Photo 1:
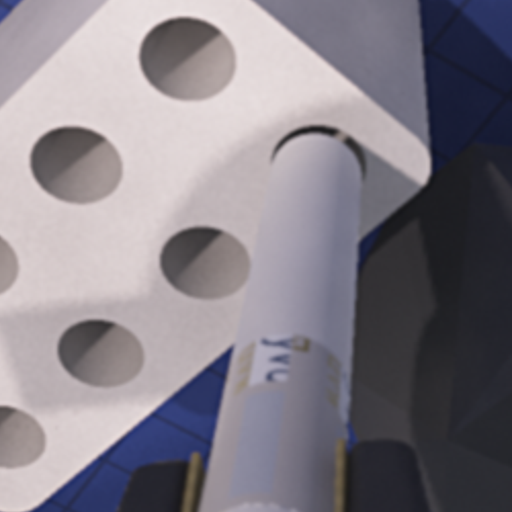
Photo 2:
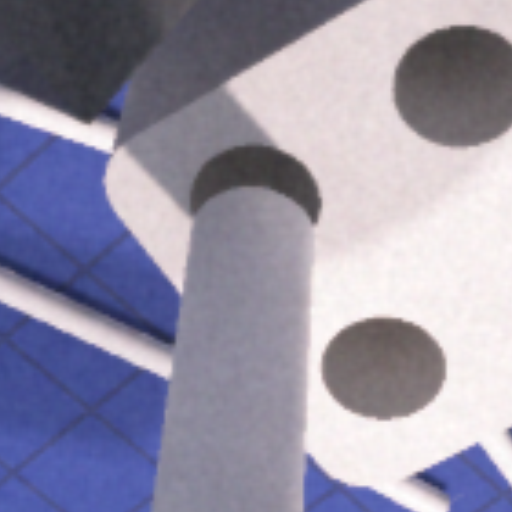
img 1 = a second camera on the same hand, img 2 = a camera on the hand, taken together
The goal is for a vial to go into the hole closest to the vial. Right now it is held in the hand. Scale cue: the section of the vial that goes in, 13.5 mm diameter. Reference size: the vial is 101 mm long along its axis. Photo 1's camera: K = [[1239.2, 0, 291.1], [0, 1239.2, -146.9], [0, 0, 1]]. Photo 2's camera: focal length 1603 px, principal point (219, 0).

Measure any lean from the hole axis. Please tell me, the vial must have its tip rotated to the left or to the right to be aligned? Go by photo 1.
To the left.

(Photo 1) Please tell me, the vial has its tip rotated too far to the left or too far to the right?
Too far to the right.

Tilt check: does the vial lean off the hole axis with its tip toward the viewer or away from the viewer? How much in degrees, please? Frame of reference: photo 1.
away, 9°

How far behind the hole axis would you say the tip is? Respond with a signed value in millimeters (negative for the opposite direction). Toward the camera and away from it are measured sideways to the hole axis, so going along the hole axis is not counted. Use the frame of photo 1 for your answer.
-1
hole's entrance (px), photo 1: (318, 165)
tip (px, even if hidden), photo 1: (316, 173)
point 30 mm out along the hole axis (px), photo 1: (310, 306)
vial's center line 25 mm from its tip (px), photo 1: (304, 264)
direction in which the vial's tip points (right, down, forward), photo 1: [0.08, -0.22, 0.97]
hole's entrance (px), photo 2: (255, 202)
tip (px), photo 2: (253, 229)
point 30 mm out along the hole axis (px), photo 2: (240, 369)
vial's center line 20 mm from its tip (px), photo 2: (240, 365)
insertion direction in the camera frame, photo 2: [0.07, -0.41, 0.91]
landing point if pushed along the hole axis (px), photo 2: (254, 212)
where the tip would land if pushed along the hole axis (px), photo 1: (317, 158)

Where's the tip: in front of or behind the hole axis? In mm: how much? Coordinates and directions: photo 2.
behind, 1 mm
